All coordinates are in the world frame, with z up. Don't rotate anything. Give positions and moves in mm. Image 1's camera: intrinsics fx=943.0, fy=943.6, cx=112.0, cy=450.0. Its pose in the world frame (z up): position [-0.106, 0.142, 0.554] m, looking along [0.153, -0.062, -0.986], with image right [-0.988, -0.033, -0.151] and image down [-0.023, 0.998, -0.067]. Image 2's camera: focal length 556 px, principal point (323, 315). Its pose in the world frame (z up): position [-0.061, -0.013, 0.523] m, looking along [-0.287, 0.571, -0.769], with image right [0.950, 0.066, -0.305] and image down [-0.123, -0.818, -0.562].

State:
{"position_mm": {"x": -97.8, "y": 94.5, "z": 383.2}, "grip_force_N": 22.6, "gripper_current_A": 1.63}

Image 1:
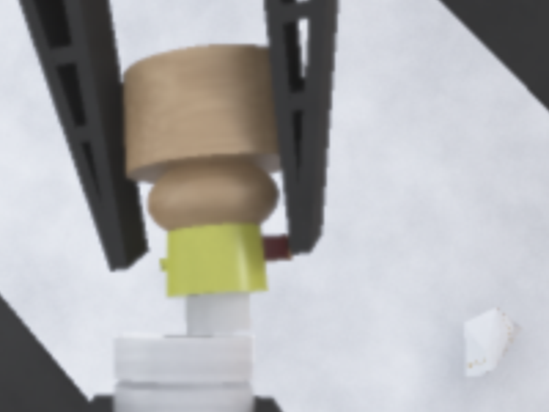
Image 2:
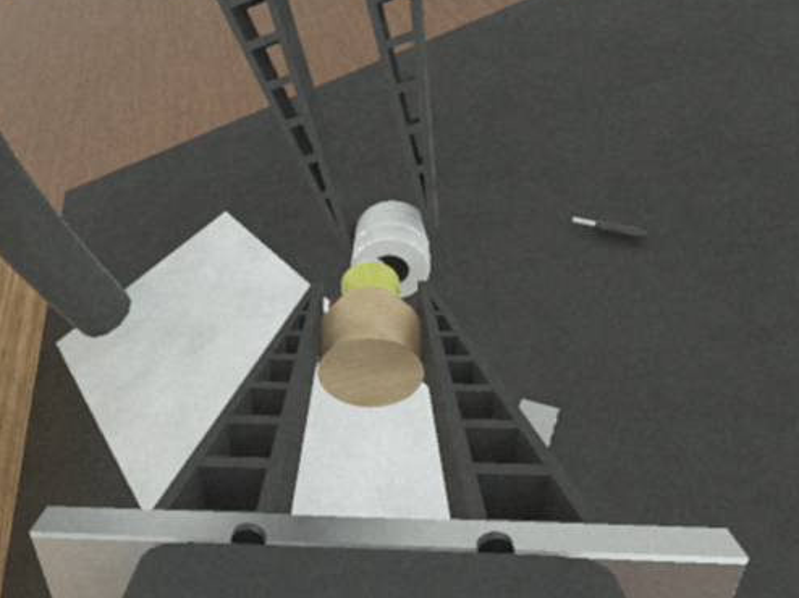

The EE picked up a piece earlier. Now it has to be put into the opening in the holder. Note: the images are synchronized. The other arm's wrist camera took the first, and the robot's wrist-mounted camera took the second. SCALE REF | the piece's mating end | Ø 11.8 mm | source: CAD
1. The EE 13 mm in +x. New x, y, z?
{"x": -84.8, "y": 94.5, "z": 383.2}
